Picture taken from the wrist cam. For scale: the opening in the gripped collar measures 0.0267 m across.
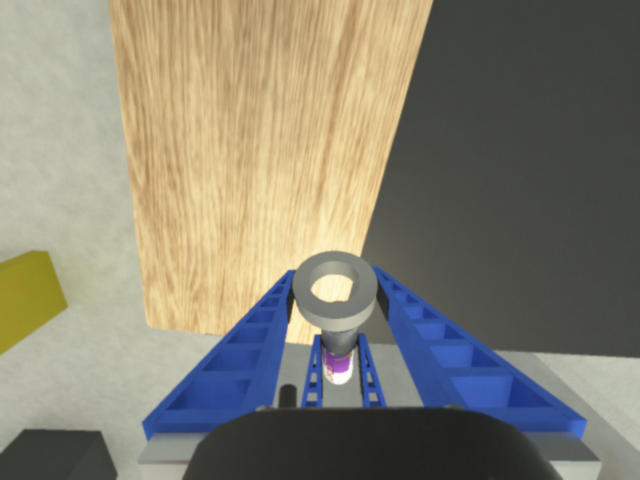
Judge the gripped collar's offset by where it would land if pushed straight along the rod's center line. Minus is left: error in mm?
-3.4 mm
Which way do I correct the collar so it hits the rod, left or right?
right
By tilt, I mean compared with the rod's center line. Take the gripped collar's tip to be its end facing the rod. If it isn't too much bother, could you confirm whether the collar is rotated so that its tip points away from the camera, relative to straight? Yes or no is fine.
No
